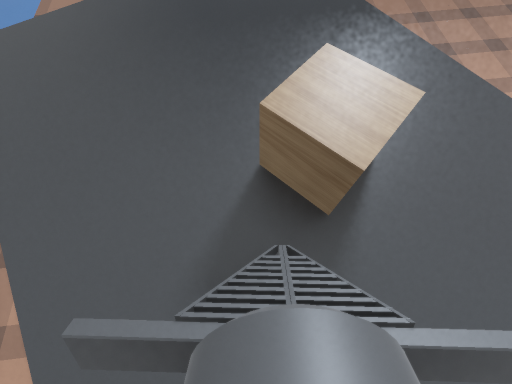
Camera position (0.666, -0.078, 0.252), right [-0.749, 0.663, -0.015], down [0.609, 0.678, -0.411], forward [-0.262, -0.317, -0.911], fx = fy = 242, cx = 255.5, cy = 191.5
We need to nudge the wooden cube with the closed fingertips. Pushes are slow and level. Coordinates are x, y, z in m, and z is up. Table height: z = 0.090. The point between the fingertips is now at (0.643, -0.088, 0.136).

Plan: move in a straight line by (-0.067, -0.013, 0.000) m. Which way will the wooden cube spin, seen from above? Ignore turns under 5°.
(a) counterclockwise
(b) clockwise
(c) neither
a
